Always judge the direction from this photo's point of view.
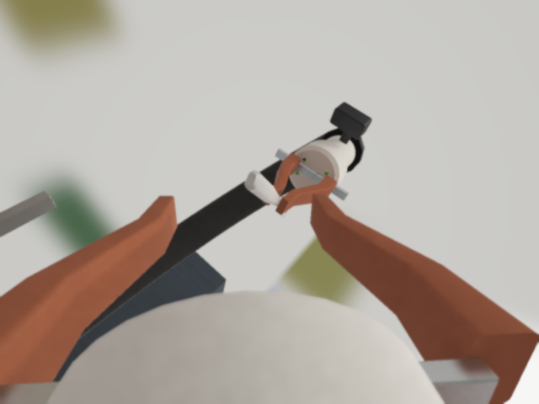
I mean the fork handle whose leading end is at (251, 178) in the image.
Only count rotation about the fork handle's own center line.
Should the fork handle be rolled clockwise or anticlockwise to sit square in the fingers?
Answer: clockwise
